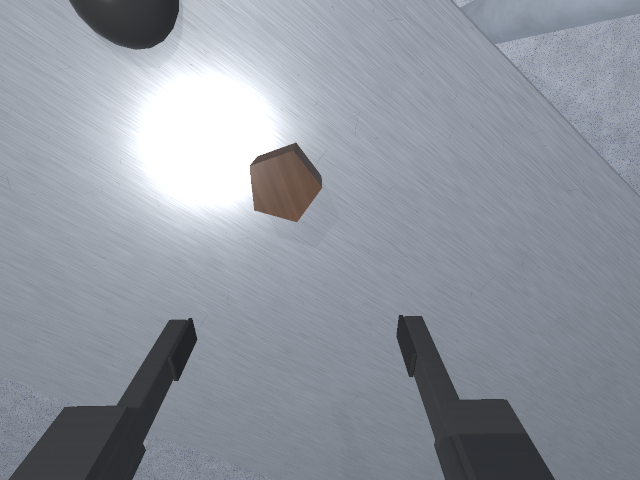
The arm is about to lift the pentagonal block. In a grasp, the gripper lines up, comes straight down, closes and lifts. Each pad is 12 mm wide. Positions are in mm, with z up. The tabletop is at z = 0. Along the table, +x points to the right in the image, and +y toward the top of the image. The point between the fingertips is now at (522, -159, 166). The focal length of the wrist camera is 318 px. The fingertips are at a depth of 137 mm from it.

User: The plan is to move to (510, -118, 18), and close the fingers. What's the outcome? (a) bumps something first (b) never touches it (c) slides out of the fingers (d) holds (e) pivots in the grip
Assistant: d

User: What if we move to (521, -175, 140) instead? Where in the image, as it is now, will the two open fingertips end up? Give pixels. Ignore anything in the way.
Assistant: (215, 318) and (380, 316)

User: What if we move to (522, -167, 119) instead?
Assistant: (225, 282) and (377, 279)

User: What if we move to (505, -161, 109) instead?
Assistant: (198, 264) and (344, 262)

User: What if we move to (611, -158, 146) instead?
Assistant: (391, 297) and (568, 294)
